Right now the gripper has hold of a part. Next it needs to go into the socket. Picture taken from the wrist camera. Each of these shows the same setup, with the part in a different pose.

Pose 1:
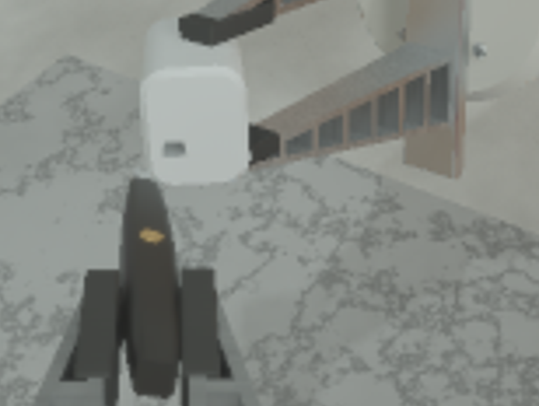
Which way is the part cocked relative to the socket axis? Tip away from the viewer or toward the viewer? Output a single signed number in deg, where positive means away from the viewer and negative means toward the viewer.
5
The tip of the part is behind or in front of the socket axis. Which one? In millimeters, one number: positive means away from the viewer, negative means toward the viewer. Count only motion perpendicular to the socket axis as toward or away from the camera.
-1
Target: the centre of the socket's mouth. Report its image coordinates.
(174, 149)
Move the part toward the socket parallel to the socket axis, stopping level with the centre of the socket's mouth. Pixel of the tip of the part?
(143, 145)
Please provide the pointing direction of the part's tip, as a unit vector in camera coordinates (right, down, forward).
[-0.04, -0.32, 0.95]

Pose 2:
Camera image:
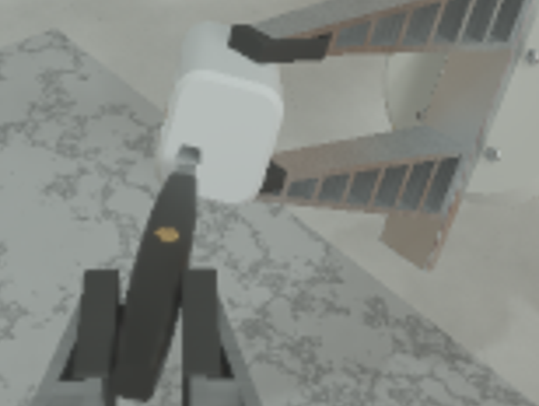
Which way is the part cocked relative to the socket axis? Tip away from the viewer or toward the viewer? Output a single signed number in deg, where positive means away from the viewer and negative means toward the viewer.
1
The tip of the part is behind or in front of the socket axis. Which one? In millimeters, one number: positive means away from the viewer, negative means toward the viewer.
2
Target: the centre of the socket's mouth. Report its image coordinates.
(189, 154)
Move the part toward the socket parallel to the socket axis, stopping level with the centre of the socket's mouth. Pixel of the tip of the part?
(187, 161)
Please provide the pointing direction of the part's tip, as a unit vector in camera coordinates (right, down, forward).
[0.12, -0.34, 0.93]

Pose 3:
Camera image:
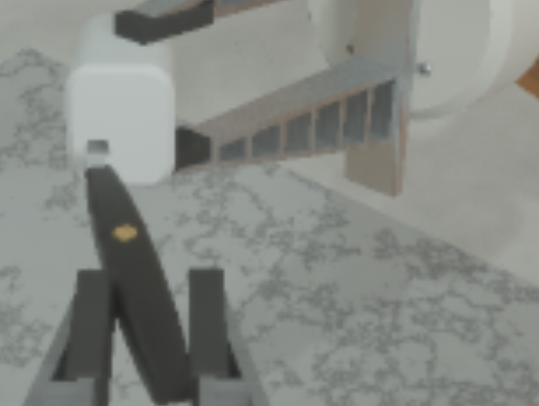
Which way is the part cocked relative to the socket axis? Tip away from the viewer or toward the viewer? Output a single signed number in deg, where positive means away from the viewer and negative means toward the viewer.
3
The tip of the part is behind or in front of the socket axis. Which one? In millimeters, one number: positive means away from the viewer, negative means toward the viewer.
-2
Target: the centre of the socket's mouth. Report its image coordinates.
(97, 147)
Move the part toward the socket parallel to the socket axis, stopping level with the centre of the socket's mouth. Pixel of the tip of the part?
(95, 139)
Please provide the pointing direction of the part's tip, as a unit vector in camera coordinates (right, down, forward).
[-0.21, -0.38, 0.90]

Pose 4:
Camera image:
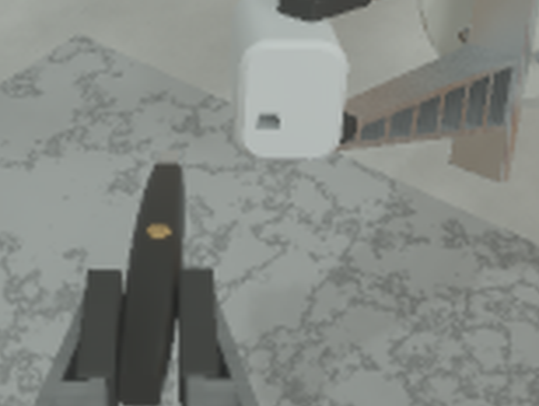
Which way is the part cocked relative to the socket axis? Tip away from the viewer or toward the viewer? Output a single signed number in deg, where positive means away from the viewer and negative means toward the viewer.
0
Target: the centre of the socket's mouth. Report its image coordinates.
(268, 121)
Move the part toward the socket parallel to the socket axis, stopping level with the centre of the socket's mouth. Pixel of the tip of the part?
(171, 123)
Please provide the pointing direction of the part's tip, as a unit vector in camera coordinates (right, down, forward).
[0.07, -0.39, 0.92]

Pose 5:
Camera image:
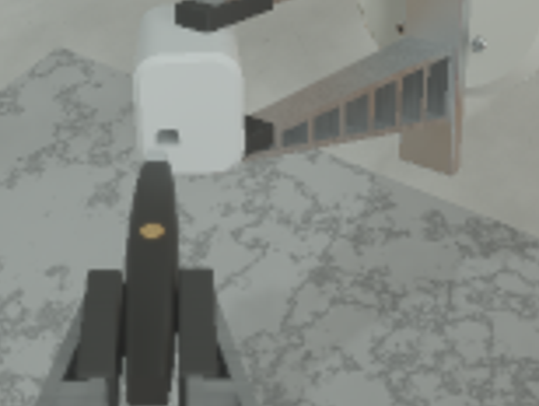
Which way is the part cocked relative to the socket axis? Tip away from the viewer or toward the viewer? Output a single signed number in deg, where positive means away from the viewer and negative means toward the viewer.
0
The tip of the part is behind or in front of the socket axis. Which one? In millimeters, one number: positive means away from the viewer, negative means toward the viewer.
-1
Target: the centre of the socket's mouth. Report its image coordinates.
(167, 137)
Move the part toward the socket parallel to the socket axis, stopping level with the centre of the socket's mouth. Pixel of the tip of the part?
(158, 133)
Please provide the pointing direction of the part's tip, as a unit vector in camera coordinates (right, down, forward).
[0.02, -0.40, 0.92]

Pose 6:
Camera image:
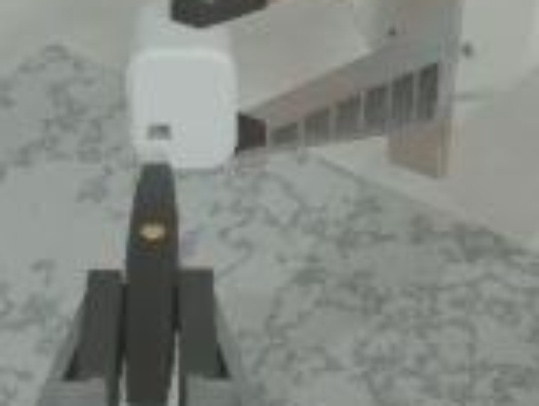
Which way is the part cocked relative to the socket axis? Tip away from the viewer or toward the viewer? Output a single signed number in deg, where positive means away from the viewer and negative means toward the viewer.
0
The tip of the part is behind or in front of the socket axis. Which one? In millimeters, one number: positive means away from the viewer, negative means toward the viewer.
0
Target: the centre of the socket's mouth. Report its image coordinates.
(159, 131)
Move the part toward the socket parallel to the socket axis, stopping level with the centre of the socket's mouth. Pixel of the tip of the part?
(159, 131)
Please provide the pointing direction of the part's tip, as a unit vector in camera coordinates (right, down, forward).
[0.02, -0.40, 0.92]

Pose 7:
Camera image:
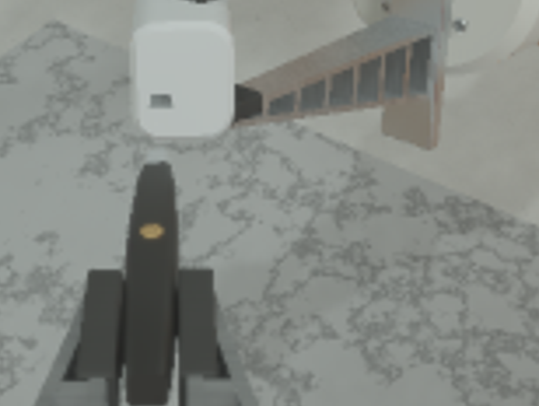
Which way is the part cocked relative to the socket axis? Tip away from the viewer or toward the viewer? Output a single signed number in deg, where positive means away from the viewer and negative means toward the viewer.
1
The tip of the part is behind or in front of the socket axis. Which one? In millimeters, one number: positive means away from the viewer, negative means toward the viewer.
2
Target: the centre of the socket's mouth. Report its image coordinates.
(160, 101)
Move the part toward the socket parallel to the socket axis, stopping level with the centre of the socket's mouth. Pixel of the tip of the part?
(160, 107)
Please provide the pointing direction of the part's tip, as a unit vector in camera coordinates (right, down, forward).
[0.02, -0.40, 0.92]

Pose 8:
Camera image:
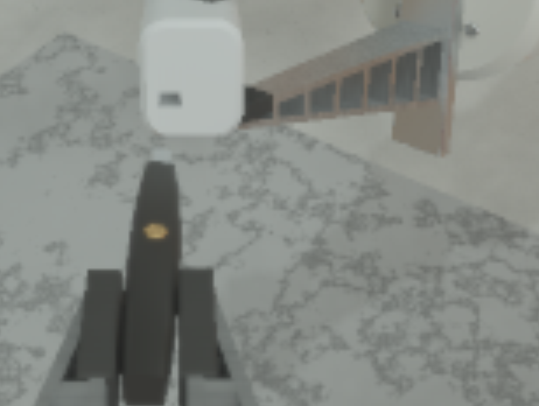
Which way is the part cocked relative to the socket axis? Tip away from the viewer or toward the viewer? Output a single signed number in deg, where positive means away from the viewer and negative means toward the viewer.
0
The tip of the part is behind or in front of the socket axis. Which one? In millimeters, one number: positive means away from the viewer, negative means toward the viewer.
3
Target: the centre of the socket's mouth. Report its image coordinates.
(169, 99)
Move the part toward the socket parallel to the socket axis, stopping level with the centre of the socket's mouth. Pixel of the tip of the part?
(164, 110)
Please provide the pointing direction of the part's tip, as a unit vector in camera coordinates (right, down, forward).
[0.03, -0.40, 0.92]
